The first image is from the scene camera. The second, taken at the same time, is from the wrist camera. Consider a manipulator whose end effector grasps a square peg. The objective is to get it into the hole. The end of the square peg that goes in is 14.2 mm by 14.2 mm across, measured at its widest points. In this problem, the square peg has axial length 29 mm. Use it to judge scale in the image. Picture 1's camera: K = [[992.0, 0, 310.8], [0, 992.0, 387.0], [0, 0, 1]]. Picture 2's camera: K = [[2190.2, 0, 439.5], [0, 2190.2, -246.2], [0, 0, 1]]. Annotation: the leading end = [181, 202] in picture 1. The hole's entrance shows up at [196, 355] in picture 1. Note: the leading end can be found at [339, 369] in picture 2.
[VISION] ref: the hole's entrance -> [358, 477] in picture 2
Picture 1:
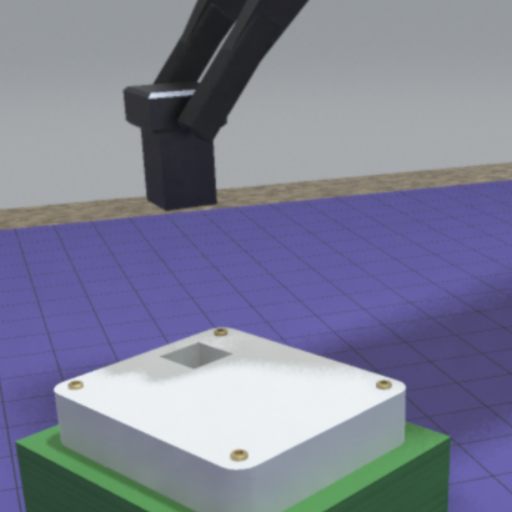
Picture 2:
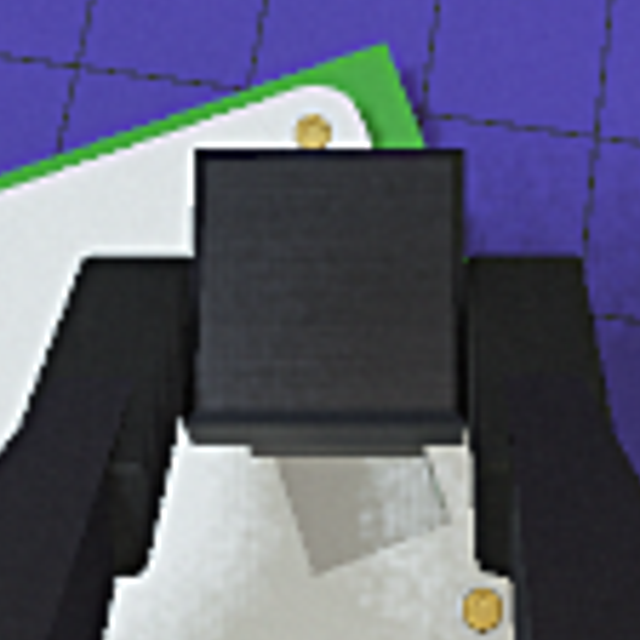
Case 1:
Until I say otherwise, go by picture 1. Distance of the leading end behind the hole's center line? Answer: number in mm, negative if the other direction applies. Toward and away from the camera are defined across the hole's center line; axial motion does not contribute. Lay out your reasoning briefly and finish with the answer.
Leading end at [181, 202], hole at [196, 355]
Gap along the axis ≈ 43.4 mm
Pushed straight in, it lands at [192, 356]
Its miss has a component of 1.4 px toward the viewer
Scale that way ≈ 1.3 px/mm
Offset = 1.4 / 1.3 = 1.1 mm
Answer: -1.1
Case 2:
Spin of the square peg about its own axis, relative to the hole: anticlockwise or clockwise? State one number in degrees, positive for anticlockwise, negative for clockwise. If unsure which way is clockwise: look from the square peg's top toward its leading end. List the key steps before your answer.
Across its leading end, its midline runs from [155, 206] to [206, 199]
Matched to the hole, that would run from [160, 207] to [201, 198]
So it's rolled about 20° clockwise
Answer: -20
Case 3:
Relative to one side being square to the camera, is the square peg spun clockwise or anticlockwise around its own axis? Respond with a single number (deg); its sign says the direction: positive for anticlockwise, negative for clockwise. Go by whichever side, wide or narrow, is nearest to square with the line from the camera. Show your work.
Across its leading end, its midline runs from [155, 206] to [206, 199]
Square to the camera, that would run from [154, 204] to [208, 201]
So it's rolled about 20° anticlockwise
Answer: 20
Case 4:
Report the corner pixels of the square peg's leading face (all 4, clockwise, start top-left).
[146, 201], [197, 194], [217, 204], [165, 211]
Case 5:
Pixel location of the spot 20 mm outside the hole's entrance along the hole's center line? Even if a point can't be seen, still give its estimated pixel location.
[191, 286]
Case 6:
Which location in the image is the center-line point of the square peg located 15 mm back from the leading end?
[177, 144]
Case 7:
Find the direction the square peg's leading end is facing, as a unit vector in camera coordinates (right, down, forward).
[0.02, 0.92, 0.40]
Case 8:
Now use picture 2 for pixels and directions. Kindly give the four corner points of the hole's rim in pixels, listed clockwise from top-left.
[266, 433], [402, 382], [452, 523], [313, 577]
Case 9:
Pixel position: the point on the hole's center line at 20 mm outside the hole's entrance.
[354, 439]
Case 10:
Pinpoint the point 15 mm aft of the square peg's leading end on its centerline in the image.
[333, 327]
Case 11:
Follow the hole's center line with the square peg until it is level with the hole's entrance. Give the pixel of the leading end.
[352, 464]
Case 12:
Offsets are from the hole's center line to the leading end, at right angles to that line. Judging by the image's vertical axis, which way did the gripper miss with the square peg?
Up
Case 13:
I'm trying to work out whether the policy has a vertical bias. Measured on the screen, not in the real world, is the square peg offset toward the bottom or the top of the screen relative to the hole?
Top
